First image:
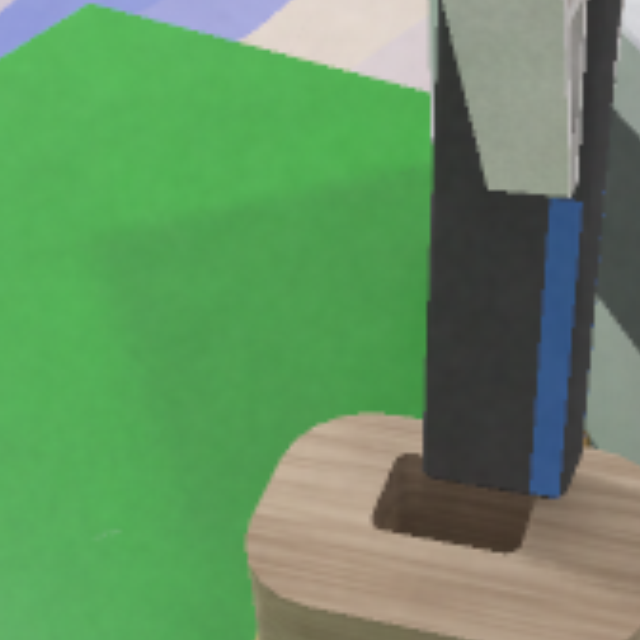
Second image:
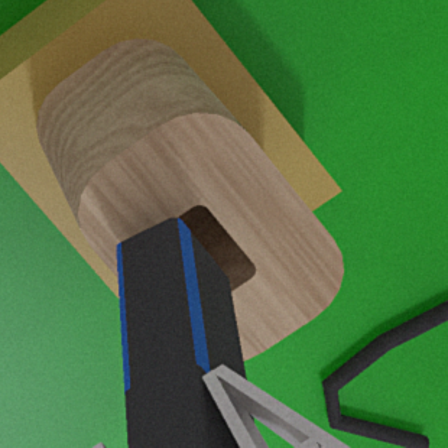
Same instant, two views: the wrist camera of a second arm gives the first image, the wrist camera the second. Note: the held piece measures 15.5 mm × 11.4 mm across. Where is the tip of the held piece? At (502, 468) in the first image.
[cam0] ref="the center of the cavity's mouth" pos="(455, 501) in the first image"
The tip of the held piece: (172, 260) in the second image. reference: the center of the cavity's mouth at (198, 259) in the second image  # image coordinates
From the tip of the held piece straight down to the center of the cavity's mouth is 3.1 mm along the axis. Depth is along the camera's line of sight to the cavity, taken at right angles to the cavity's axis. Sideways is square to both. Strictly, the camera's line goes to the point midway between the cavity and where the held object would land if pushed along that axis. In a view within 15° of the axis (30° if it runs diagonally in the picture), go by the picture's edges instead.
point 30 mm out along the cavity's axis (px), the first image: (452, 277)
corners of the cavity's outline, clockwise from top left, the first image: (398, 450), (543, 475), (518, 556), (366, 527)
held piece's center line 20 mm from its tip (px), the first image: (513, 296)
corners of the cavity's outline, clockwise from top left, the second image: (136, 245), (201, 200), (260, 272), (196, 315)
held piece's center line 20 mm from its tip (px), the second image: (182, 348)
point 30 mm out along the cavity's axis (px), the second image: (266, 366)
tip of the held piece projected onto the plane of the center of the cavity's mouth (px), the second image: (166, 251)
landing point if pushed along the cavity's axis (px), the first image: (502, 488)
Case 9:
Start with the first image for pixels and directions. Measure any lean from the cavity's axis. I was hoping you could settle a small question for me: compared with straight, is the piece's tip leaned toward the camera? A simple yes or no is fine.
Yes
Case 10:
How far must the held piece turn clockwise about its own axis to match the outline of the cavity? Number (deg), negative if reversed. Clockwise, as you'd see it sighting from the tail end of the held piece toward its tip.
-1
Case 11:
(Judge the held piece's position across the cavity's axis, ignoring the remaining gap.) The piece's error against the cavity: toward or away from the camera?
Away
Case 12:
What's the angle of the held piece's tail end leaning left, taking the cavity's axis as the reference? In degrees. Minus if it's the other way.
-3
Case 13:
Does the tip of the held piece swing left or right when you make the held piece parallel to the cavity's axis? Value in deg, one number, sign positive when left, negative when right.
-3
